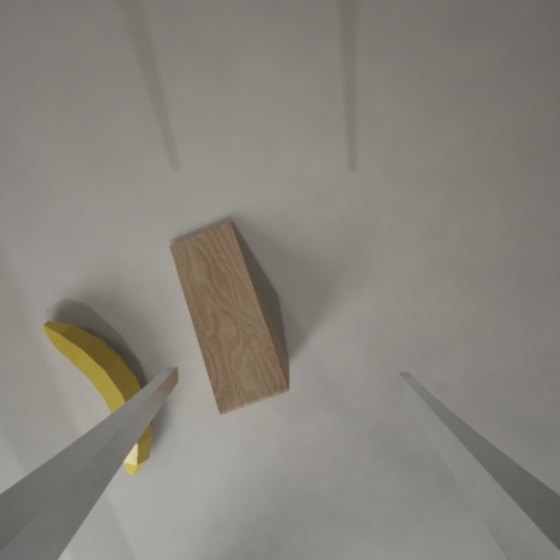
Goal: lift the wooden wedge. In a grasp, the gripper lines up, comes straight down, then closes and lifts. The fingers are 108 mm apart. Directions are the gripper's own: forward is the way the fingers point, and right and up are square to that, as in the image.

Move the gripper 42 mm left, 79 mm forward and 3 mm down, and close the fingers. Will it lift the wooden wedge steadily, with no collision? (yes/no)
yes

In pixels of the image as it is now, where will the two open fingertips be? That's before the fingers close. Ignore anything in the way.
(160, 329) and (303, 332)

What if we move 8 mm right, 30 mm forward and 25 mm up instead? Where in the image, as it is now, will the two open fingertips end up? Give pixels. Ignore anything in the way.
(207, 311) and (394, 314)

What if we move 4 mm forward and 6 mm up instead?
(180, 358) and (394, 362)

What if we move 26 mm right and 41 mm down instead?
(230, 448) and (441, 454)

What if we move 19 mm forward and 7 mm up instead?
(189, 345) and (385, 349)

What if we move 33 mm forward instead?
(197, 349) and (377, 352)

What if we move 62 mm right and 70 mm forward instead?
(297, 332) and (450, 334)

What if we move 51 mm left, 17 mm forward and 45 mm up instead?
(90, 278) and (292, 280)
